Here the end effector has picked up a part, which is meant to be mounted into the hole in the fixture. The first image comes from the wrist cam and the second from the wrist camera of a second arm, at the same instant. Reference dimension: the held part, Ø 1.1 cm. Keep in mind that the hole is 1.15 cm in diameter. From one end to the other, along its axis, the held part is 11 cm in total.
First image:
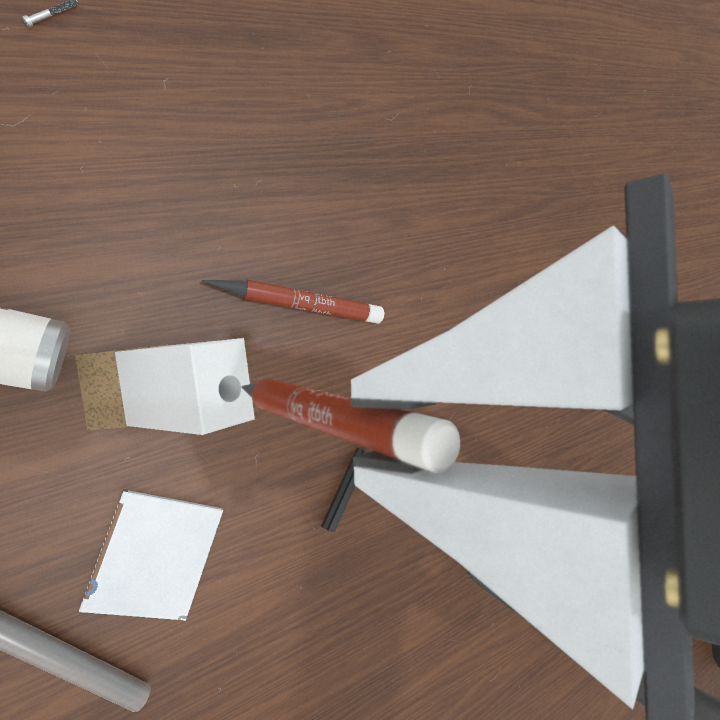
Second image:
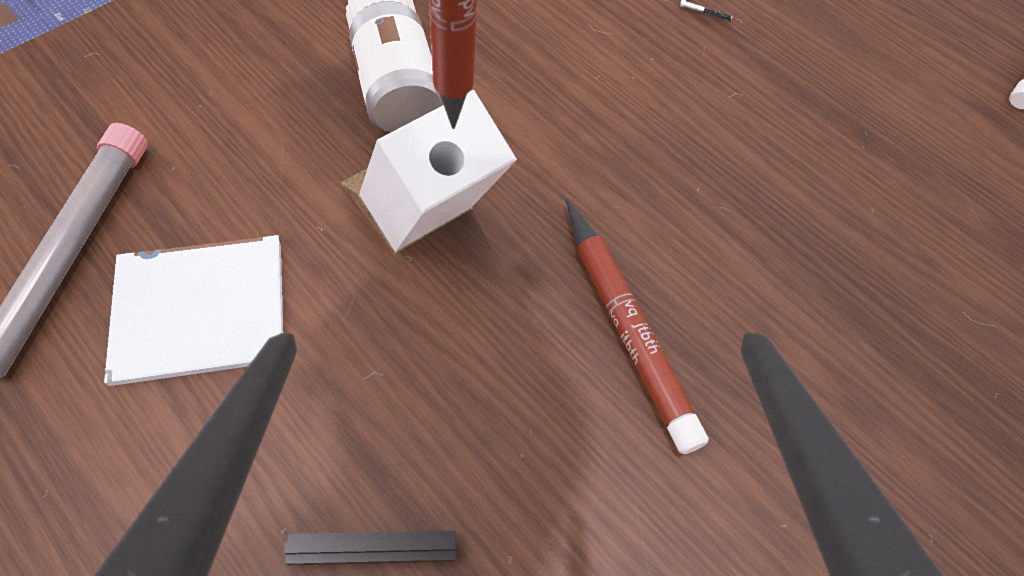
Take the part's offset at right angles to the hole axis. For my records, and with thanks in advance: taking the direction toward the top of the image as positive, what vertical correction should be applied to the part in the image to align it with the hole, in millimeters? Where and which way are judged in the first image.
-0.8 mm

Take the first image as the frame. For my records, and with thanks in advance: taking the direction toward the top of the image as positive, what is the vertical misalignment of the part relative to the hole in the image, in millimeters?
+0.8 mm

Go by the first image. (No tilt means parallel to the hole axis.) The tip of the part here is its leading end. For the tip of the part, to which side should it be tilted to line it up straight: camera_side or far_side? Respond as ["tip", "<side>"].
["tip", "camera_side"]

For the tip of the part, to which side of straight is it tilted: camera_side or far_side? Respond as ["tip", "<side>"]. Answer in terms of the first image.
["tip", "far_side"]

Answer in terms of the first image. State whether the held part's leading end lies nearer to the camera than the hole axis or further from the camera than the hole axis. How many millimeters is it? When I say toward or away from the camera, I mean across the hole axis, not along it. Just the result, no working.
4.6 mm nearer

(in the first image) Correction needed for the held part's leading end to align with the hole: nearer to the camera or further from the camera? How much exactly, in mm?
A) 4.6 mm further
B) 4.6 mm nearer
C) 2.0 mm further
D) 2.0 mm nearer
A

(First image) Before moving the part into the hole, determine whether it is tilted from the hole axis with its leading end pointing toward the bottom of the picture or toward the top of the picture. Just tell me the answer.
Up

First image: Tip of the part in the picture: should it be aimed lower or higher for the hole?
lower

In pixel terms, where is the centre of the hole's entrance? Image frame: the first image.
[230, 388]

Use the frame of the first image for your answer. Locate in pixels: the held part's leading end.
[242, 386]

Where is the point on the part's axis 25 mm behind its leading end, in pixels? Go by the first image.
[269, 394]

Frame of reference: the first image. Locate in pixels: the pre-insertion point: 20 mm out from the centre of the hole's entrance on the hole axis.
[260, 389]

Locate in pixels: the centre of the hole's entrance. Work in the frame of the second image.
[446, 158]

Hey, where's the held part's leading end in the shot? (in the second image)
[453, 128]

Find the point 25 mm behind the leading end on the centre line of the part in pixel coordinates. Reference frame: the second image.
[453, 76]

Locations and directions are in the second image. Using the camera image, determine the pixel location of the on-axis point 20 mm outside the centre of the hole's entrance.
[460, 137]

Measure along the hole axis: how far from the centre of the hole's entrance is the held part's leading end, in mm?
14.8 mm

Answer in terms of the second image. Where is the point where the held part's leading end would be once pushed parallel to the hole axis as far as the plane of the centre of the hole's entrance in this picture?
[443, 144]

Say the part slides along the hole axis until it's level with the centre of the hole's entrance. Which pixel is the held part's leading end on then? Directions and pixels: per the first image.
[220, 386]
